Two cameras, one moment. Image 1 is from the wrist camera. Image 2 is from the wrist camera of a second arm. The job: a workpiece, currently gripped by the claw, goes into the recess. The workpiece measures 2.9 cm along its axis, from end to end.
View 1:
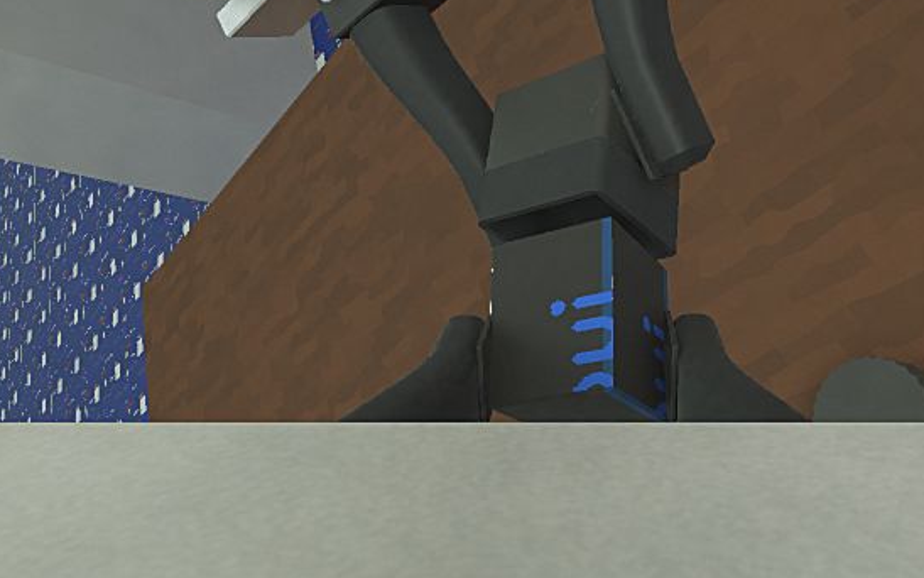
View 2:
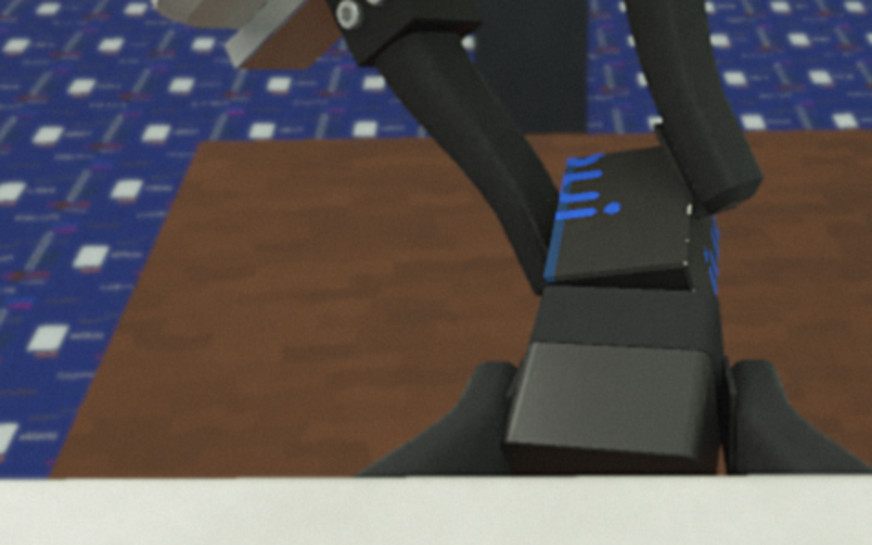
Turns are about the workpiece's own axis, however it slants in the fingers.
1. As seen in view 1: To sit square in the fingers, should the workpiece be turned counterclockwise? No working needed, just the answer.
No
